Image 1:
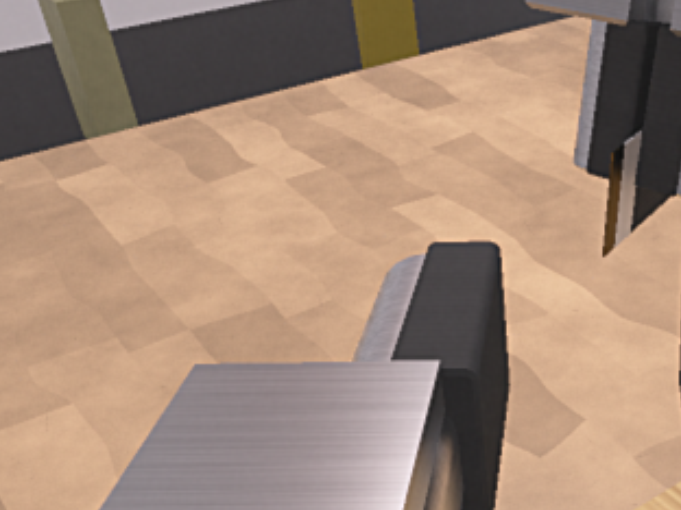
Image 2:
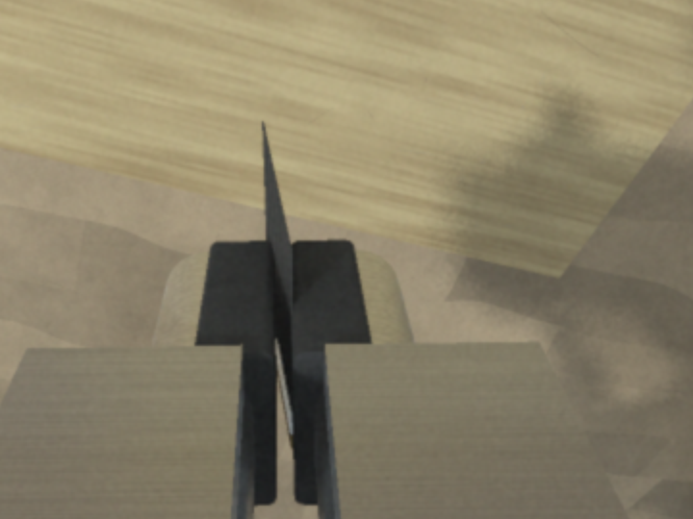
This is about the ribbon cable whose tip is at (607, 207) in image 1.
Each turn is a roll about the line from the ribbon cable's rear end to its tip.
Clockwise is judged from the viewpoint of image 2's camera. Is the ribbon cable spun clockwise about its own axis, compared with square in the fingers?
No

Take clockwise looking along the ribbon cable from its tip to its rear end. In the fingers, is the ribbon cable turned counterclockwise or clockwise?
Clockwise
